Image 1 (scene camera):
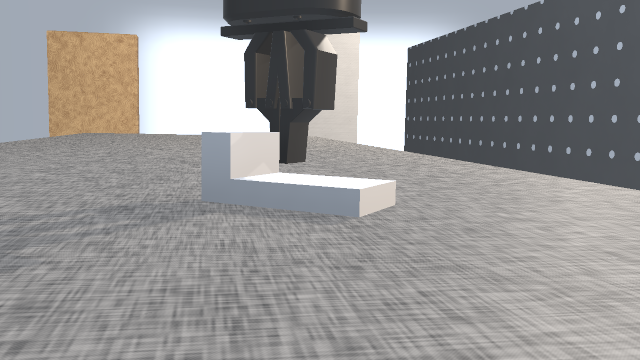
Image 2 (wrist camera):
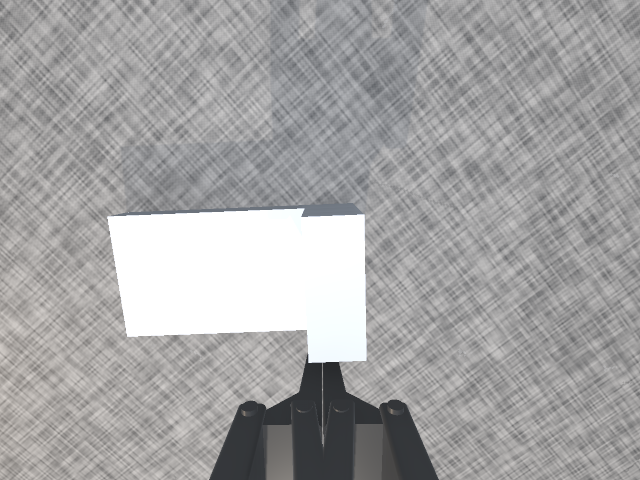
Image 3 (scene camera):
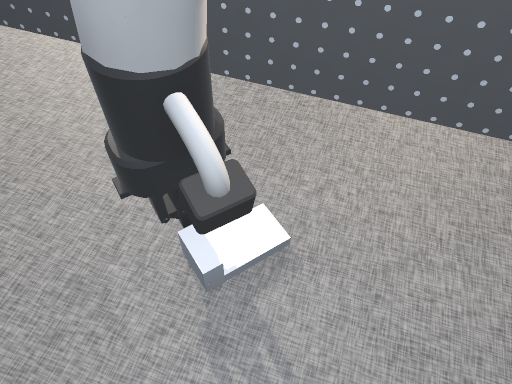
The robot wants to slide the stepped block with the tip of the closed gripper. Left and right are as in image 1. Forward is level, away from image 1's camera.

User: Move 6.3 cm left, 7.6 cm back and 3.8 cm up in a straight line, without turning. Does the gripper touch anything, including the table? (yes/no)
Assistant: yes
